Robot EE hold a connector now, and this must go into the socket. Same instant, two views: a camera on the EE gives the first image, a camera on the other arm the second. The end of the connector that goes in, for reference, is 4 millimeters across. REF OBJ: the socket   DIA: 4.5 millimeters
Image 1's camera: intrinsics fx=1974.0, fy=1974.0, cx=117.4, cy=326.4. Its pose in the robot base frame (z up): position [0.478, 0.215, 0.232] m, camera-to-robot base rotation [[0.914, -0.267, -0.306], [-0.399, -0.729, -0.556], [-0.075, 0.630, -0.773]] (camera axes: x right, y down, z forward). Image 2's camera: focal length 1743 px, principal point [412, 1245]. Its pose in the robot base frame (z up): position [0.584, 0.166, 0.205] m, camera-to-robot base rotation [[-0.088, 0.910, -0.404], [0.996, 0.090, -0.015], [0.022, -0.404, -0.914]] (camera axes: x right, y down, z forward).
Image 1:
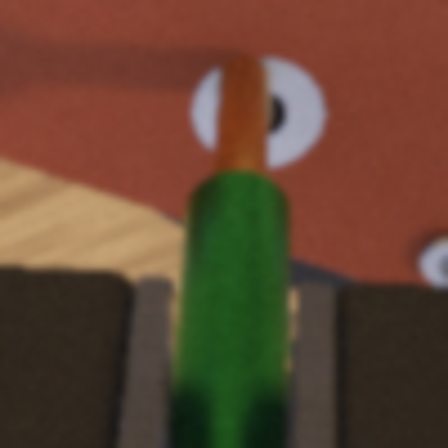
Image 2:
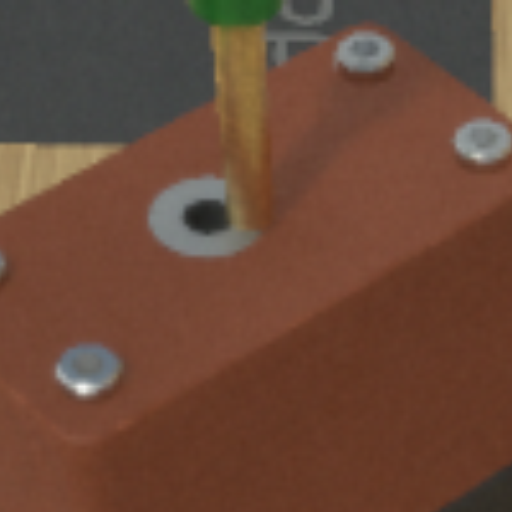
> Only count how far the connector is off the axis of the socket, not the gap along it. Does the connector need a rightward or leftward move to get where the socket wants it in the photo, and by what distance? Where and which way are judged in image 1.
Rightward, 1 mm
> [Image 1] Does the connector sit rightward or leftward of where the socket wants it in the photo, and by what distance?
Leftward, 1 mm
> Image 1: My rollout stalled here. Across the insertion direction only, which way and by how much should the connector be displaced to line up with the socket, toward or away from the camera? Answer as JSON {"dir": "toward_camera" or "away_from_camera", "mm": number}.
{"dir": "away_from_camera", "mm": 4}
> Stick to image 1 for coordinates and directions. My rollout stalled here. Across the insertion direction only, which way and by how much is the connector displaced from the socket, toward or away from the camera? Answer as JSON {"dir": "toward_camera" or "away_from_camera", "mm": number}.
{"dir": "toward_camera", "mm": 4}
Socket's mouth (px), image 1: [258, 113]
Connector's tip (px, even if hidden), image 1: [244, 74]
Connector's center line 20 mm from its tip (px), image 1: [237, 230]
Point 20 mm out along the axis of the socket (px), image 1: [252, 271]
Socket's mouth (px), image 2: [208, 217]
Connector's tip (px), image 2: [251, 221]
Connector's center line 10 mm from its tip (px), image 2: [243, 104]
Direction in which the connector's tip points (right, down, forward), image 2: [-0.02, 0.40, 0.91]
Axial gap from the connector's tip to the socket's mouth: 0 mm
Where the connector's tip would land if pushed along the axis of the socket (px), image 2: [251, 223]
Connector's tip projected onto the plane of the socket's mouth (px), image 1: [244, 73]
